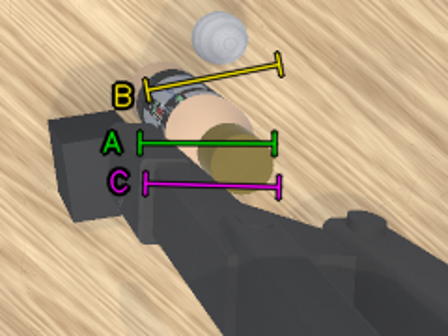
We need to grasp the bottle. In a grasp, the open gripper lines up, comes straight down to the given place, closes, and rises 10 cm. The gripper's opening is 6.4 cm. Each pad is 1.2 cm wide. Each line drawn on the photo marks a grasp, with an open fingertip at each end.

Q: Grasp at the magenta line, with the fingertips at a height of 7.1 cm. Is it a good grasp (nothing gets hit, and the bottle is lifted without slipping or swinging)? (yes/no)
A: no
